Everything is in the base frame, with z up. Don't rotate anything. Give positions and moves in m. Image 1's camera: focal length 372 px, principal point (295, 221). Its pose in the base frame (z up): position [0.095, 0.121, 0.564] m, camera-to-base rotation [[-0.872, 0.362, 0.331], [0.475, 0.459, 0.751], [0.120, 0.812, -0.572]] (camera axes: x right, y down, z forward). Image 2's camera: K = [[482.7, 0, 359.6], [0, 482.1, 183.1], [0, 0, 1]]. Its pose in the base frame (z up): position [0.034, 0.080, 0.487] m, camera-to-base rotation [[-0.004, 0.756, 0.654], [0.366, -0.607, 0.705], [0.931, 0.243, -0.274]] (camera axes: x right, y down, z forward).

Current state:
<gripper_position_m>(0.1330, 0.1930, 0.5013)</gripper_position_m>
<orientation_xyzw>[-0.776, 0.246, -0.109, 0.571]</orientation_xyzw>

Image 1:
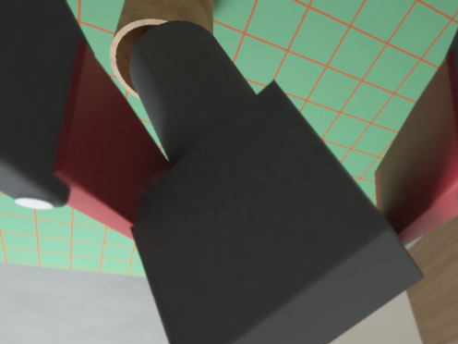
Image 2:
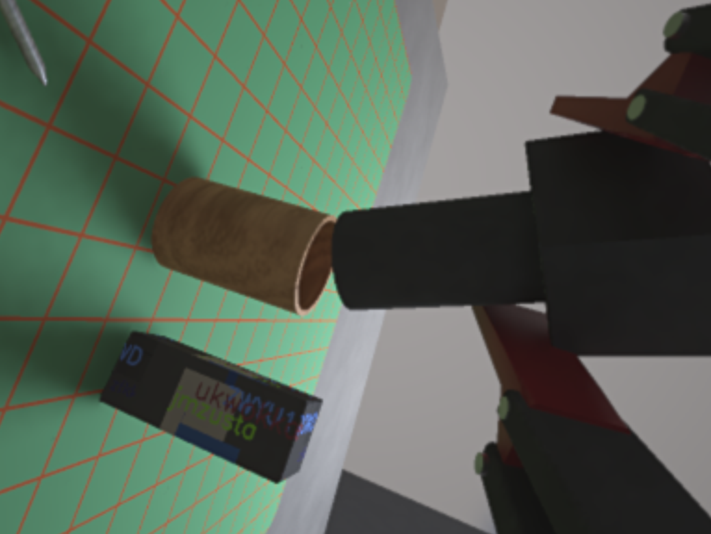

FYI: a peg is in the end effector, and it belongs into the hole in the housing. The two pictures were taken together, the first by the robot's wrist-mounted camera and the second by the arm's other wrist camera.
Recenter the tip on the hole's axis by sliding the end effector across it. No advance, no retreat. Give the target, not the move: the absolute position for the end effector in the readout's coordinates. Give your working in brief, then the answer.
Now at (0.1330, 0.1930, 0.5013)
Move by (0.0106, 0.0022, 0.0000)
x: 0.1330 + 0.0106 = 0.1436
y: 0.1930 + 0.0022 = 0.1952
z: 0.5013 + 0.0000 = 0.5013
Answer: (0.1436, 0.1952, 0.5013)
